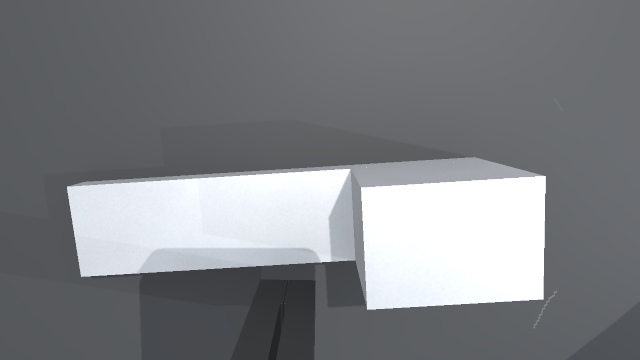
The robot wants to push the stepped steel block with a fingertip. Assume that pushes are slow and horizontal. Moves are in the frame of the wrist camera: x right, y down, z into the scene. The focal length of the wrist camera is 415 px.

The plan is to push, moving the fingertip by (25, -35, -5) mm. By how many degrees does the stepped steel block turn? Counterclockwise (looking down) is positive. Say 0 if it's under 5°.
0
